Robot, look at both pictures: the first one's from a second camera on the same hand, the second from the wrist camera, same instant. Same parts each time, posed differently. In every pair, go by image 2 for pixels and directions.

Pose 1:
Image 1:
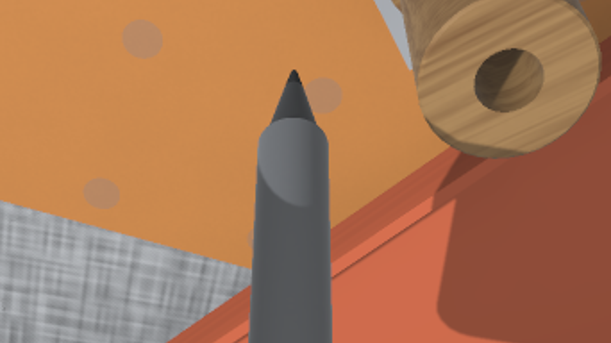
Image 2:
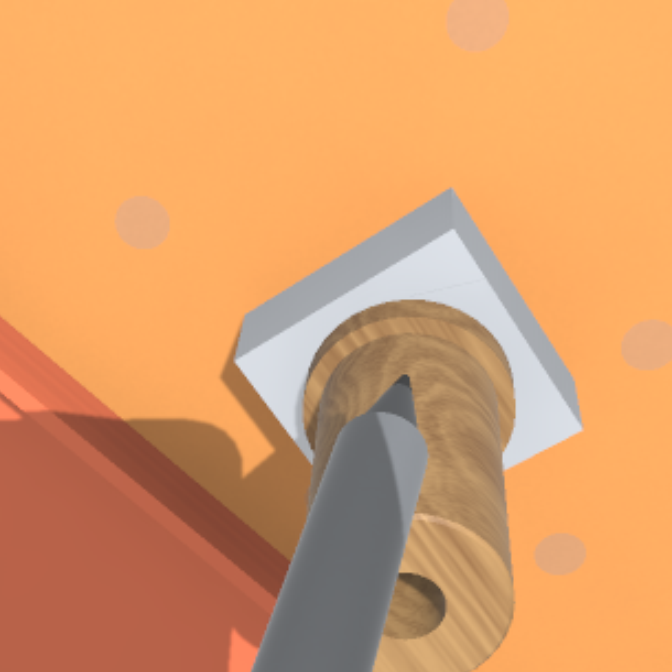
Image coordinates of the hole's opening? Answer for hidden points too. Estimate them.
x=404, y=606

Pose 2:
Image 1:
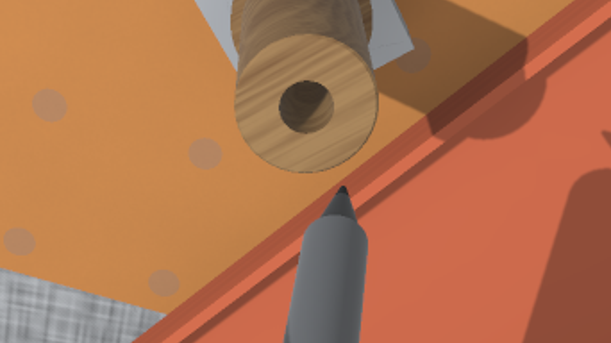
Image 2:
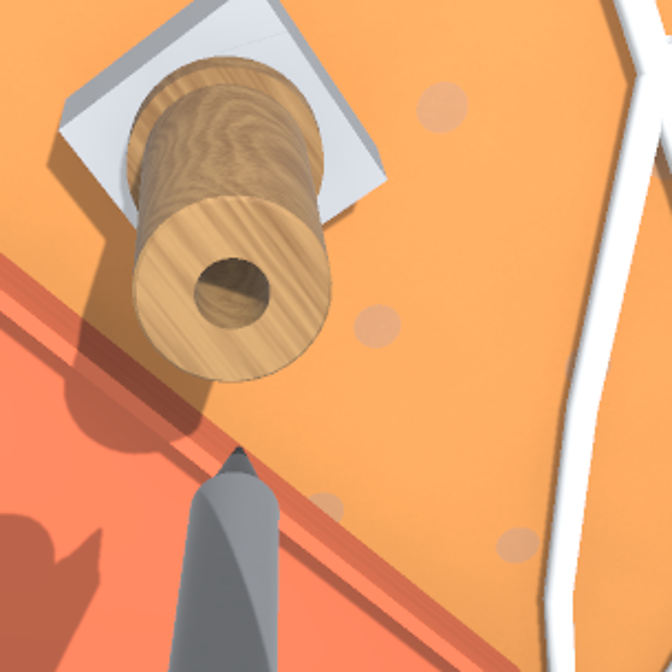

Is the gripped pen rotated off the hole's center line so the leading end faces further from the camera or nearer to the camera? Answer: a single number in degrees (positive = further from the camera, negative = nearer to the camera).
+7

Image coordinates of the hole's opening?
x=232, y=294

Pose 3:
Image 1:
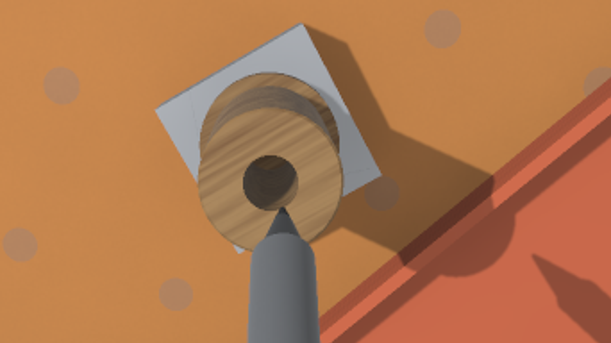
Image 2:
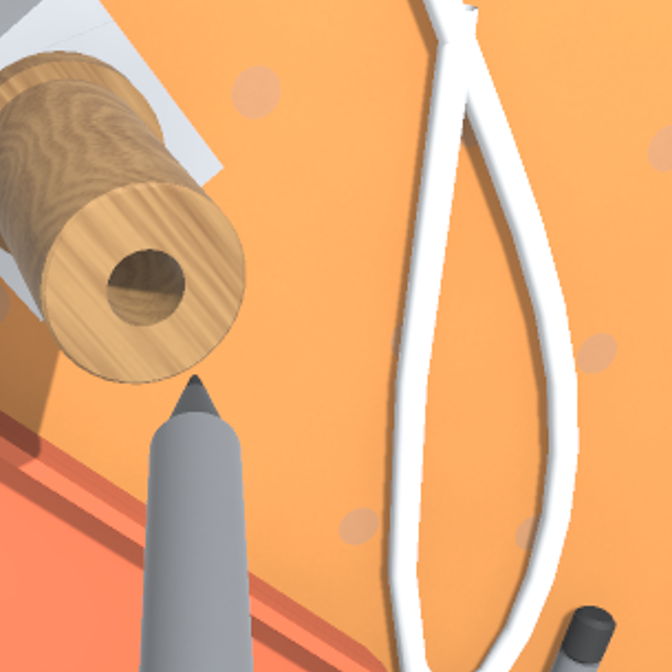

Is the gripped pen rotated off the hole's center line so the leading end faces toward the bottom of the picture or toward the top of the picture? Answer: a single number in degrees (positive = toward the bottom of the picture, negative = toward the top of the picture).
-1

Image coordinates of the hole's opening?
x=146, y=288

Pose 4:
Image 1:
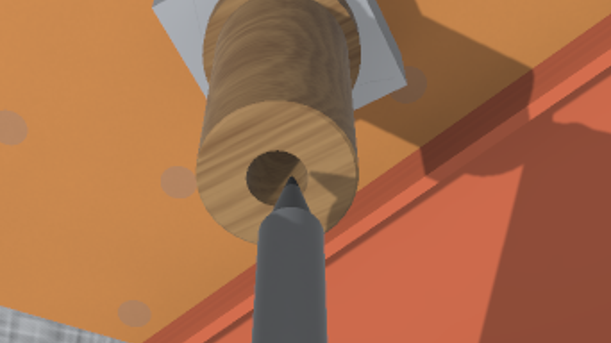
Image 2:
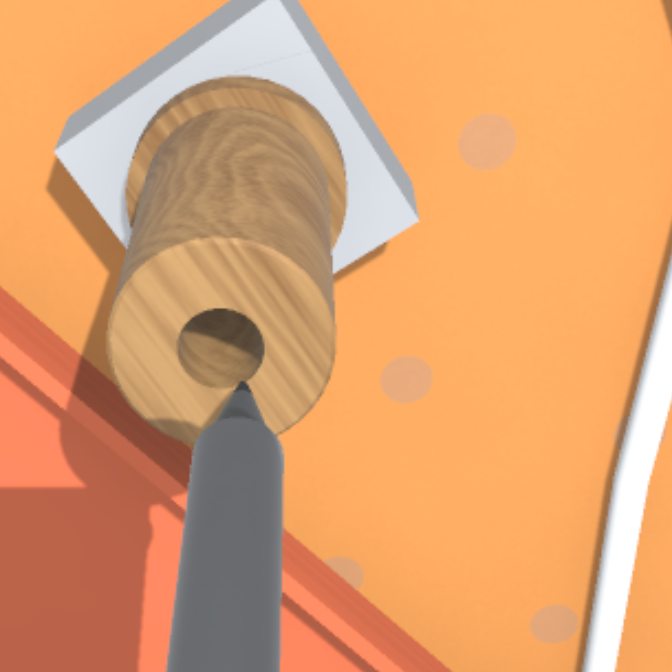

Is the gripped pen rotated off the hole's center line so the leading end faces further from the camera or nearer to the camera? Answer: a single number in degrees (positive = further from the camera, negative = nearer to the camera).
0

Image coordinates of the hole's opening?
x=220, y=349

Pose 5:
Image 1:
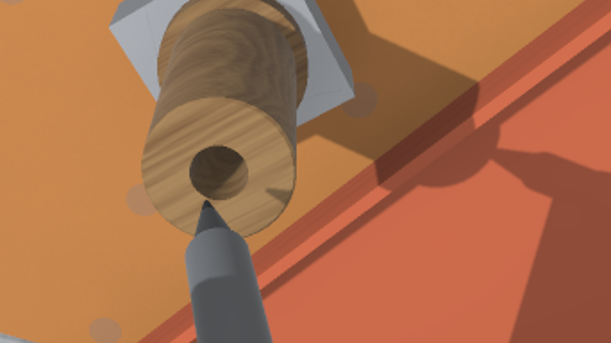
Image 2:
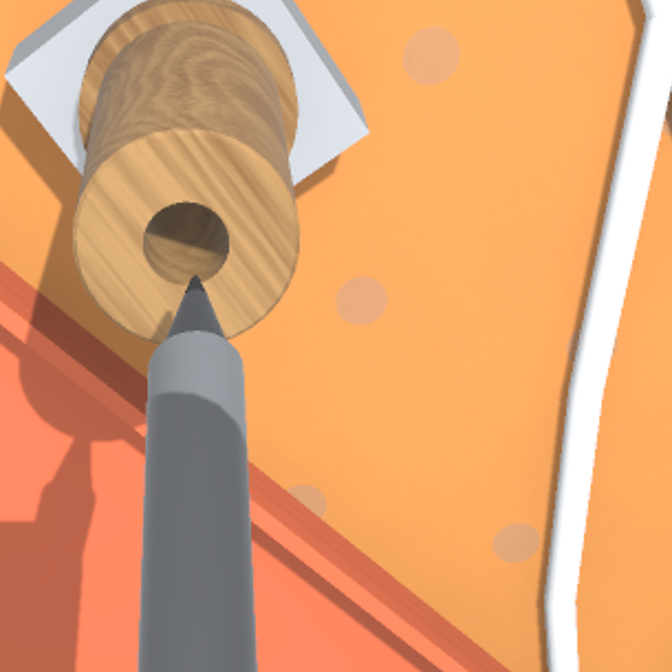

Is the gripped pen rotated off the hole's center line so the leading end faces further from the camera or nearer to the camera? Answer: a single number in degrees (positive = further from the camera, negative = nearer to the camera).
-9

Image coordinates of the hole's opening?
x=186, y=244

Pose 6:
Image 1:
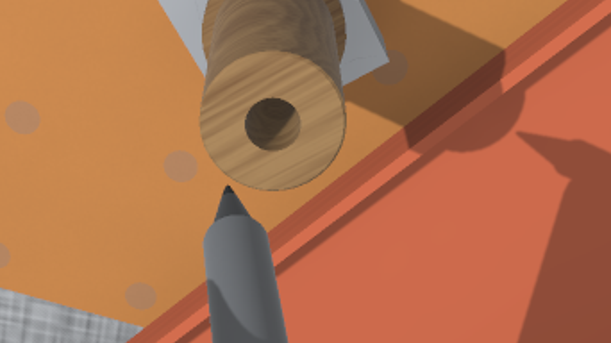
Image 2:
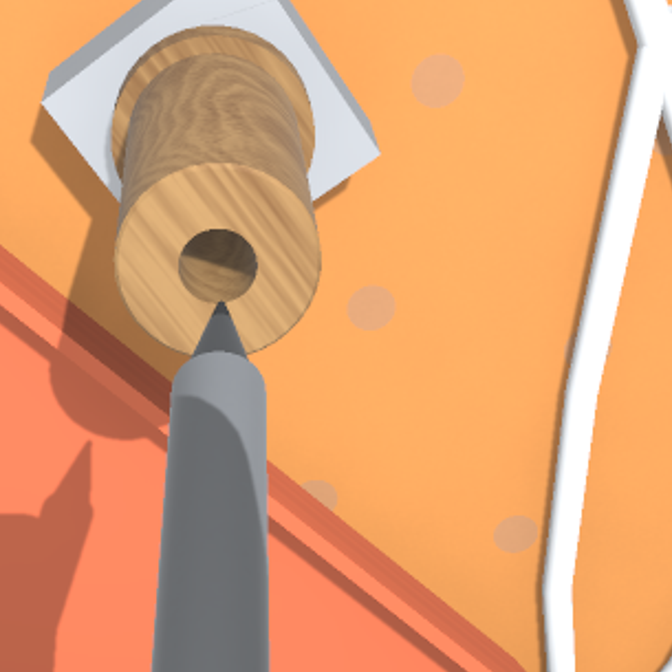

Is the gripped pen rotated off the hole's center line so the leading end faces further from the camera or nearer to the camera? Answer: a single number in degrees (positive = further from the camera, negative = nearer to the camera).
-6

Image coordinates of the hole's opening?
x=217, y=266
